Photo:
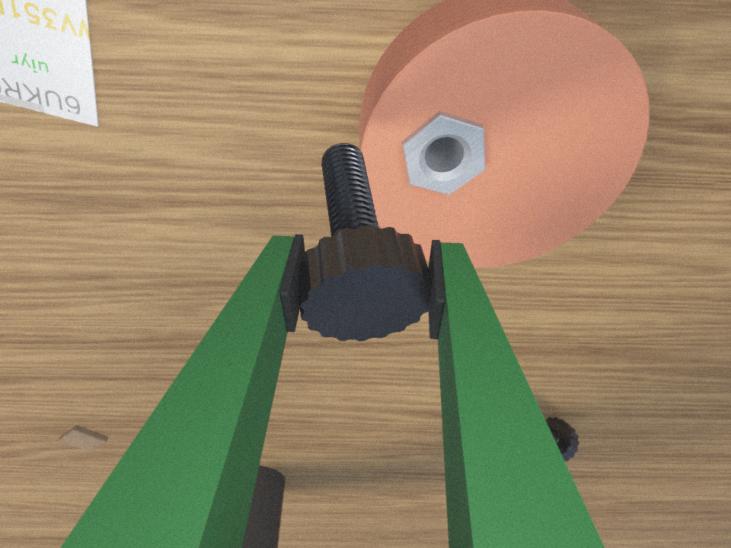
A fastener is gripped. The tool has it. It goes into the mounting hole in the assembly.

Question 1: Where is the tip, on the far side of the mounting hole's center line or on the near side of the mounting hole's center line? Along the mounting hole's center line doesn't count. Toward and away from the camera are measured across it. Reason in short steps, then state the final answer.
Tip at (342, 159), mounting hole at (445, 158)
Gap along the axis ≈ 17.6 mm
Pushed straight in, it lands at (343, 130)
Its miss has a component of 43.0 px to the near side
Scale that way ≈ 2.94 px/mm
Offset = 43.0 / 2.94 = 14.6 mm
=> near side
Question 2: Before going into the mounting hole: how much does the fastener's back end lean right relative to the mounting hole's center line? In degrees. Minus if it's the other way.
+6
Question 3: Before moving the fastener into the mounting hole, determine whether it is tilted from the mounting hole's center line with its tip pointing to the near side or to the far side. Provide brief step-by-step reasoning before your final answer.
Tip at (342, 159)
30 mm back along its center line: (356, 241)
If it were straight, that would be at (339, 226)
The difference has a component of 18.3 px to the far side
At about 3.42 px/mm, that's 18.3 / 3.42 = 5.4 mm
Its back end leans asin(5.4 / 30) = 10° that way, so its tip points to the near side
=> near side
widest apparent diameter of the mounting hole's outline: 41 px
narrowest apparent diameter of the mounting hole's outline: 34 px
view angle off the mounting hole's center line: 31°
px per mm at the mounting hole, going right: 3.2
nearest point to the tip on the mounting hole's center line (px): (453, 189)
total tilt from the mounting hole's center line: 12°
